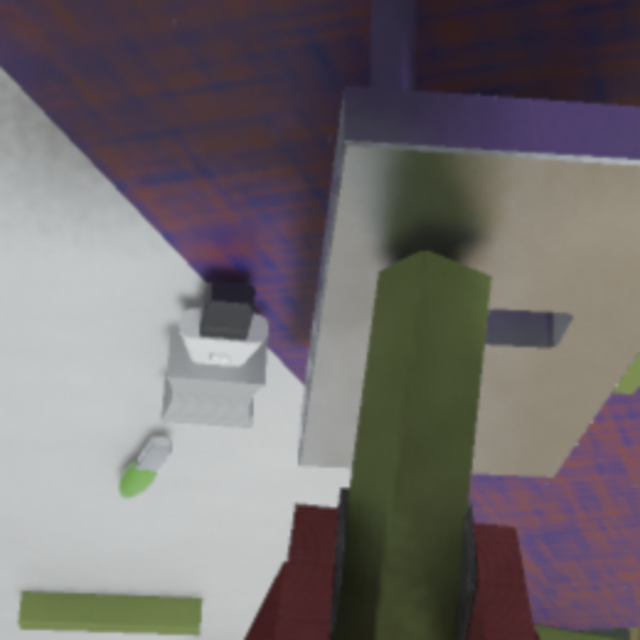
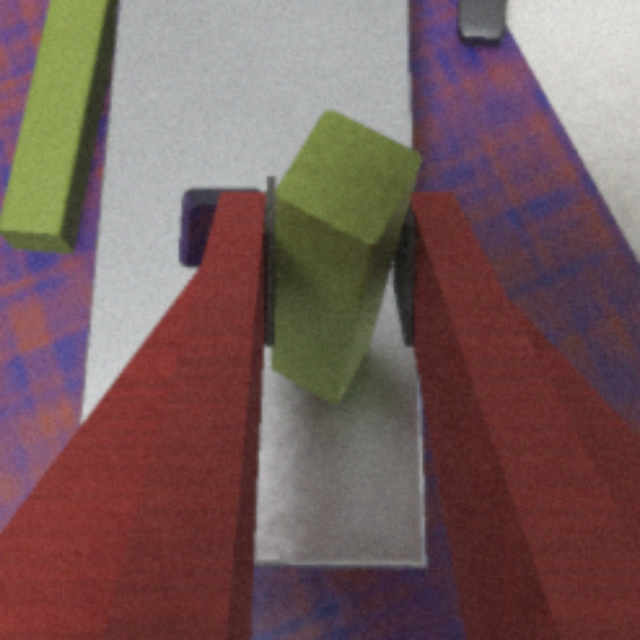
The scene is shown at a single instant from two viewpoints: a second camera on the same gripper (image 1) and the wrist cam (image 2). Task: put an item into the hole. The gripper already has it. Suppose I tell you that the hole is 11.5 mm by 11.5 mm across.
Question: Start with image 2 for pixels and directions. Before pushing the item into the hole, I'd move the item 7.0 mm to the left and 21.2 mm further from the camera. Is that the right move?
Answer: Not yet. Swing the item's tail end 7 degrees to the left, pivoting on its tip. Twist it 28 degrees anticlockwise, as seen from its tail end. Then make that move, and push it straight in.
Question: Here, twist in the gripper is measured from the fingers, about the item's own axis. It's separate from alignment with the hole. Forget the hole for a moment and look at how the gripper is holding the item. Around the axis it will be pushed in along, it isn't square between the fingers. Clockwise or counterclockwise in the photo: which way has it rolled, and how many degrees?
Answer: clockwise, 29 degrees
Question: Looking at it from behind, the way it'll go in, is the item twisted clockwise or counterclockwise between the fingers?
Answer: clockwise
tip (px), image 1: (434, 275)
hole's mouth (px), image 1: (522, 329)
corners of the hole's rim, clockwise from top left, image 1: (486, 308), (575, 313), (556, 348), (471, 344)
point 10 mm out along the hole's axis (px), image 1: (524, 401)
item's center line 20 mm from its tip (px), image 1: (414, 439)
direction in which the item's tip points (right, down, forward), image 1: [0.12, -0.92, 0.37]
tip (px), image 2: (320, 352)
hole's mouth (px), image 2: (221, 226)
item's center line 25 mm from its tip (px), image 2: (331, 287)
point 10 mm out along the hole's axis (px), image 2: (211, 202)
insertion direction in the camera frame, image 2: [0.08, 0.46, 0.89]
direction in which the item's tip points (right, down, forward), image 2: [-0.03, 0.51, 0.86]
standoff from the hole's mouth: 1.7 mm
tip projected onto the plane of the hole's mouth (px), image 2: (321, 355)
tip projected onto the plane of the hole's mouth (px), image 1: (434, 262)
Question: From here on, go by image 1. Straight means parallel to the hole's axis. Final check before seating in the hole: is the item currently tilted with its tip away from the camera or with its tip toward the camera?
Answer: It is tilted with its tip 2° toward the camera.
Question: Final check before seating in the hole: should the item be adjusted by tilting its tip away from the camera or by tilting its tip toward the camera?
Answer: It should be adjusted by tilting its tip 2° away from the camera.
